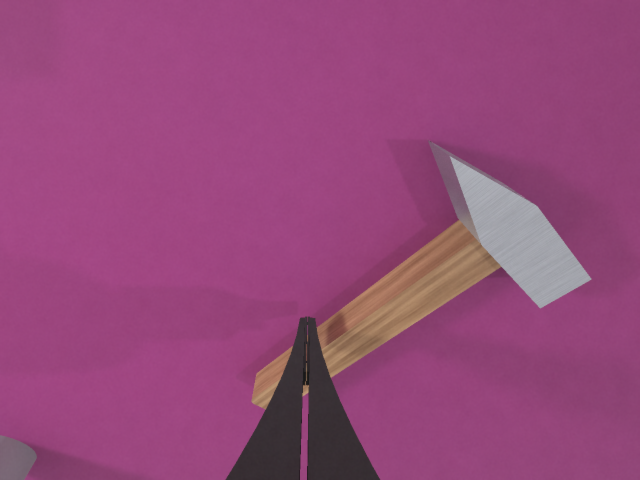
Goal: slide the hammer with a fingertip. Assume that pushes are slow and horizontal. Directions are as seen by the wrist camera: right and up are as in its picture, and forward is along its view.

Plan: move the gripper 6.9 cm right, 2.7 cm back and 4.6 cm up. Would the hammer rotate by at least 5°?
No

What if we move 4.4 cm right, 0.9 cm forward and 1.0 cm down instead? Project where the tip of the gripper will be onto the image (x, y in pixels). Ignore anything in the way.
(393, 337)

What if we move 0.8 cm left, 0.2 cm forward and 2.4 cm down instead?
(291, 371)
